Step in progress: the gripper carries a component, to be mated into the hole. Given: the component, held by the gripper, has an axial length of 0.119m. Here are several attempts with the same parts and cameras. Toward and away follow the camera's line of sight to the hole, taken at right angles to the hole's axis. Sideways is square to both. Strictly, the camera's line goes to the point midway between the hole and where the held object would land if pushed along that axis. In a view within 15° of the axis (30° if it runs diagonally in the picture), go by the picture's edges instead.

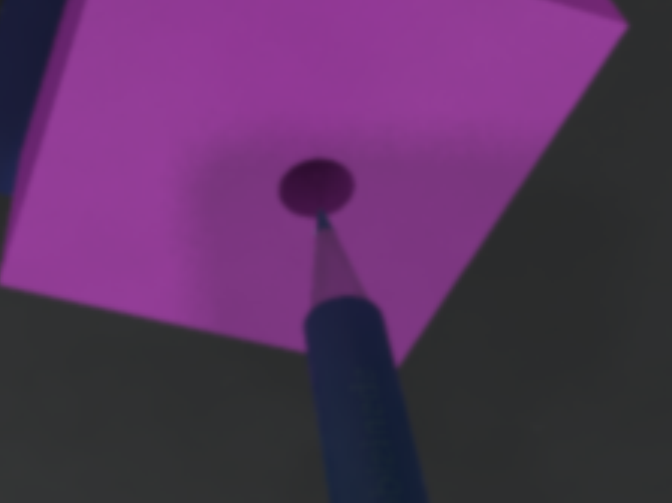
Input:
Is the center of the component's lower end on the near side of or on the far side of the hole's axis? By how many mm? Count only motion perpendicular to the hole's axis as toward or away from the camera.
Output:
0 mm
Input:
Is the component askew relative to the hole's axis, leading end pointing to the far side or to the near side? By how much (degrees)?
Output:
0°
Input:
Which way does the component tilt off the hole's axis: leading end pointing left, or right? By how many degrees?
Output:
0°

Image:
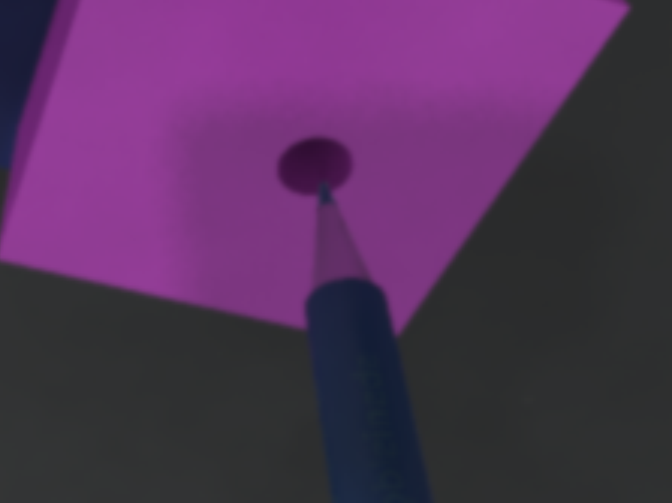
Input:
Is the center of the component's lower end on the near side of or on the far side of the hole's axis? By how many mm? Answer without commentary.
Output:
near side, 3 mm
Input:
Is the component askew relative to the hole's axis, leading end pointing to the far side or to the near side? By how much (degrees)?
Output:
near side, 2°
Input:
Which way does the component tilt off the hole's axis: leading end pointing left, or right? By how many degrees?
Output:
0°

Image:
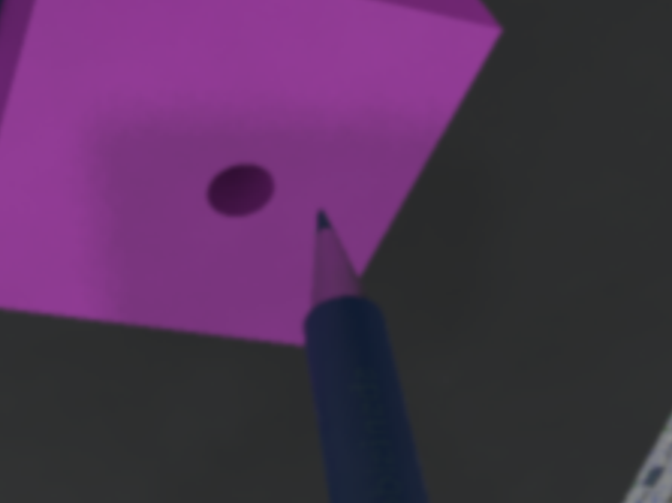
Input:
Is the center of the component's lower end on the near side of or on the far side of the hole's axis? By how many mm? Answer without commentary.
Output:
near side, 8 mm
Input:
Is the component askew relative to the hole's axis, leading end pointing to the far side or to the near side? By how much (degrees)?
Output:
far side, 3°
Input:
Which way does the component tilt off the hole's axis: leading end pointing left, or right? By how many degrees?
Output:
right, 6°

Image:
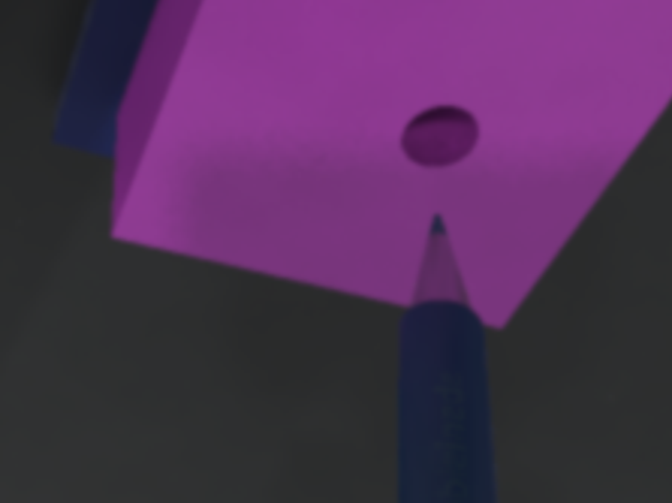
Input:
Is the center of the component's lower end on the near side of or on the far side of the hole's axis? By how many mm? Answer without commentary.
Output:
far side, 5 mm
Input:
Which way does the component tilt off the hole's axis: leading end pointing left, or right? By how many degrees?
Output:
right, 10°

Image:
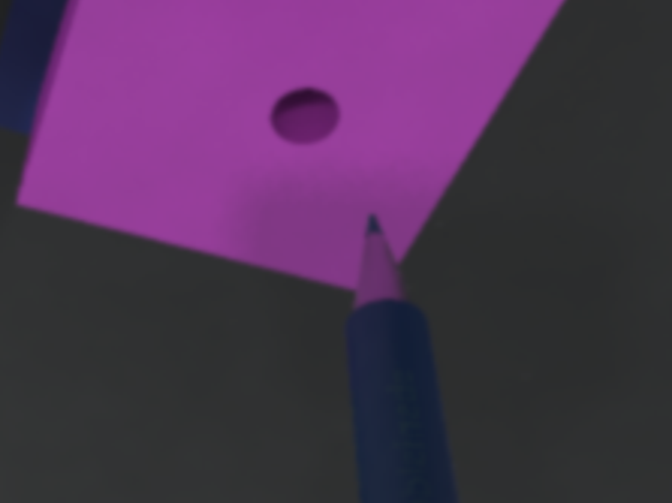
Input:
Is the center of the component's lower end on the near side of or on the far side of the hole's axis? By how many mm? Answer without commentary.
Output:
far side, 2 mm
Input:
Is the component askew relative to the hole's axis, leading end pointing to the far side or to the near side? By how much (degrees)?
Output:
far side, 1°
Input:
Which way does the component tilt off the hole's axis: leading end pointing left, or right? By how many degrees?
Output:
right, 3°

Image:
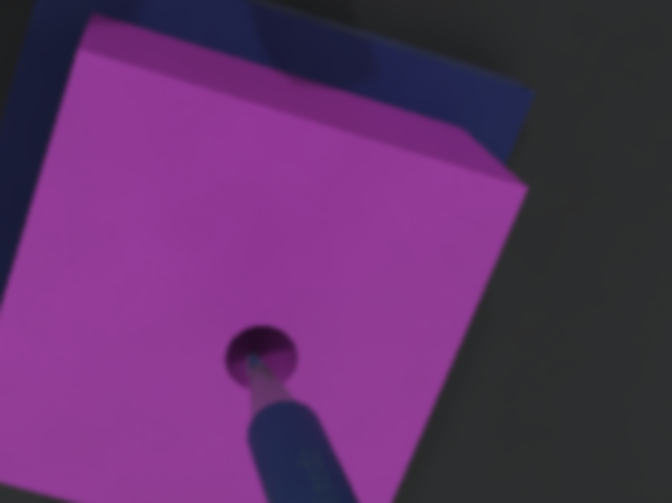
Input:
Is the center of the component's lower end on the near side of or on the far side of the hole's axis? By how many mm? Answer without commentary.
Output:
near side, 1 mm
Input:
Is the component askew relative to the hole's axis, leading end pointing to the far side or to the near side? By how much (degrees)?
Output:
near side, 1°
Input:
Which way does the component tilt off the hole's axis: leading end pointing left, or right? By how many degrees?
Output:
left, 6°

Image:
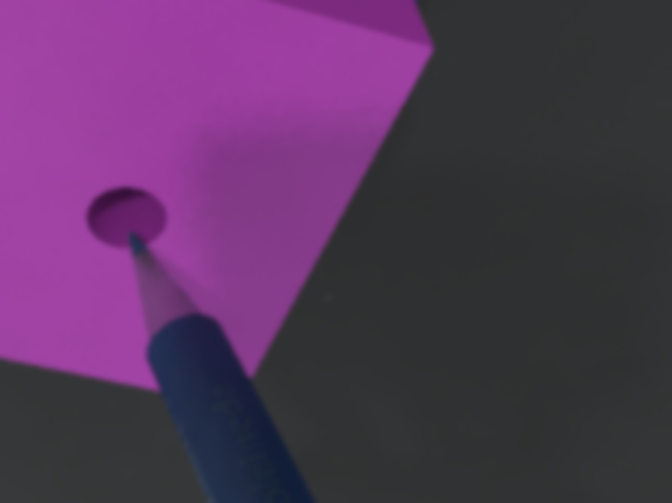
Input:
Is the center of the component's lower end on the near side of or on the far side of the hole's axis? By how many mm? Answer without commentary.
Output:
far side, 3 mm
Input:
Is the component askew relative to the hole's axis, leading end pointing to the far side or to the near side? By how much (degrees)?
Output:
far side, 2°
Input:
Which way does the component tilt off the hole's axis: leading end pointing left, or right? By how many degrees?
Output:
left, 19°
